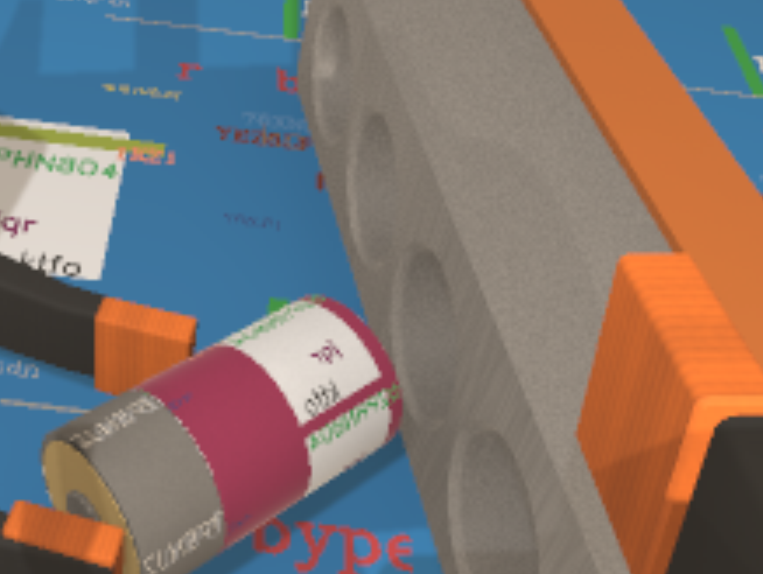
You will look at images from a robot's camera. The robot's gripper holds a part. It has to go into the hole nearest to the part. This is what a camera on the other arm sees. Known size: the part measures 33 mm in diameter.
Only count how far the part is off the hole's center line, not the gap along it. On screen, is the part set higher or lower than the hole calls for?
lower
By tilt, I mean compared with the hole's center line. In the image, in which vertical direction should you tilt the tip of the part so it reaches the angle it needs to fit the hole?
Down
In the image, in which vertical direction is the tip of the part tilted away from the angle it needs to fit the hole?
Up
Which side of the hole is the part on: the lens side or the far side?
the lens side
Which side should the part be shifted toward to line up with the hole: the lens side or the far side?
the far side
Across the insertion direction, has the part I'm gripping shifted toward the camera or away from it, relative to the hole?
It has shifted toward the camera.
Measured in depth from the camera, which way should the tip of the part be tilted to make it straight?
Toward the camera
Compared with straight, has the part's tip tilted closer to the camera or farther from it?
Farther from the camera.
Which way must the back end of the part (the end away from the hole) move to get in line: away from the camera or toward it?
Away from the camera
